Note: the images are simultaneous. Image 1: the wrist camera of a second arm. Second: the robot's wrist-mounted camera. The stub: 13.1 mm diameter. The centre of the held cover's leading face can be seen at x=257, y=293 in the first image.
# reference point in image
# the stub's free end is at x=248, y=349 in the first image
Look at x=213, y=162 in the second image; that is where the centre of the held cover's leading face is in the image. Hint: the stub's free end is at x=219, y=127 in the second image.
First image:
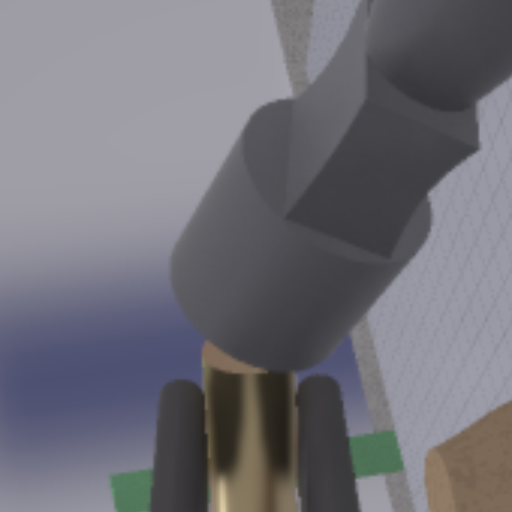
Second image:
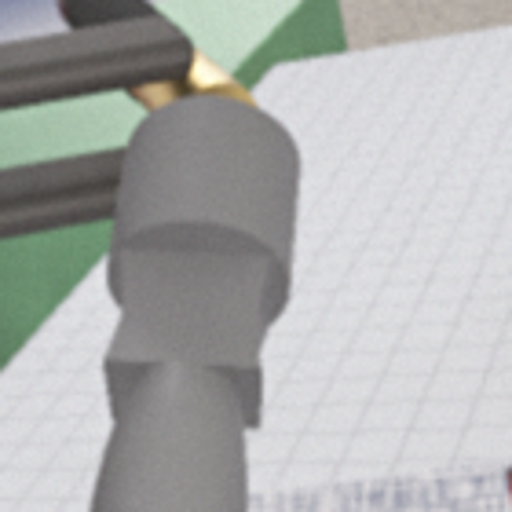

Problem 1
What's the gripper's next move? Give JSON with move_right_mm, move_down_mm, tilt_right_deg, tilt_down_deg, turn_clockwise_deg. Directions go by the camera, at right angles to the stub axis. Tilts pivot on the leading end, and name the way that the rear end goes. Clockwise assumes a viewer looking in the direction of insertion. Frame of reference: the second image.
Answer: {"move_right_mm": 3.8, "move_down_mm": -1.9, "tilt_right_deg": 18, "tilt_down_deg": -28, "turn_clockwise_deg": 0}
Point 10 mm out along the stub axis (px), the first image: x=246, y=284
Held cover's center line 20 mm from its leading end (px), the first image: x=329, y=192
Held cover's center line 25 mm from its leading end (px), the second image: x=196, y=299
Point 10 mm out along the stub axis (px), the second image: x=238, y=145
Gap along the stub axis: 10.7 mm
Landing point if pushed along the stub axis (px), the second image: x=194, y=141
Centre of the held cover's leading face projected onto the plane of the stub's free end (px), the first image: x=260, y=363
